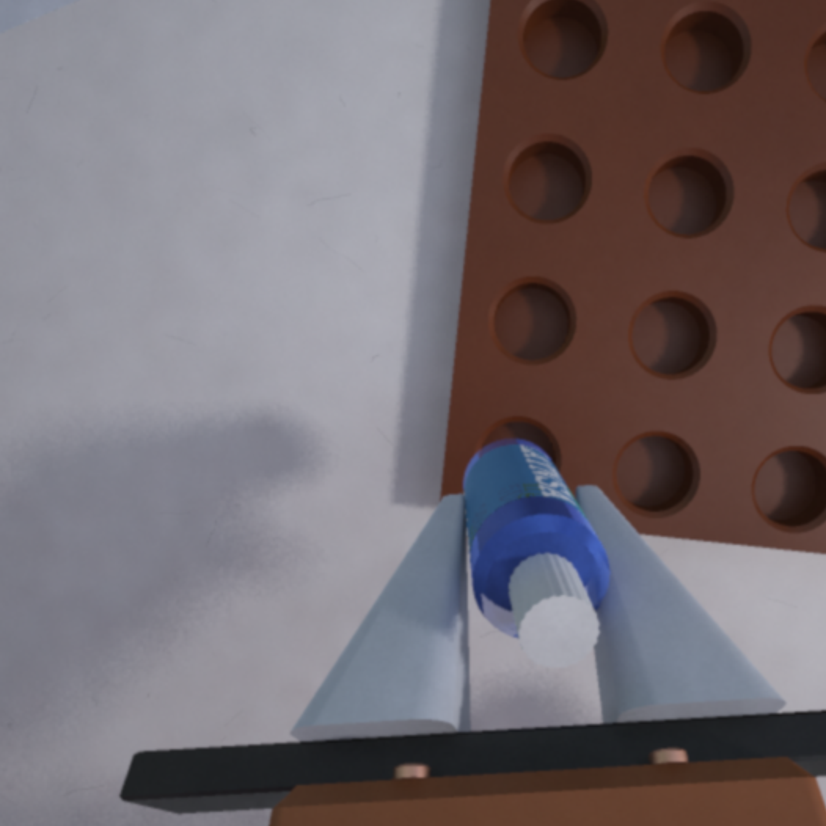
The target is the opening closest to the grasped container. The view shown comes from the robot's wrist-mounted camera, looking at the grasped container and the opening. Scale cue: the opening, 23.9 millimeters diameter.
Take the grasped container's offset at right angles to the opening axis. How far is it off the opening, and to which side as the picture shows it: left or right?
2.2 mm to the left
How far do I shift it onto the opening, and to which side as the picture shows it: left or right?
2.2 mm to the right
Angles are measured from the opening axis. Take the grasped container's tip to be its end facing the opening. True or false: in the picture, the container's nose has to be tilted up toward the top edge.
False
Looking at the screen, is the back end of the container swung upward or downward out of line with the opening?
downward
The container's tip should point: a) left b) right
b
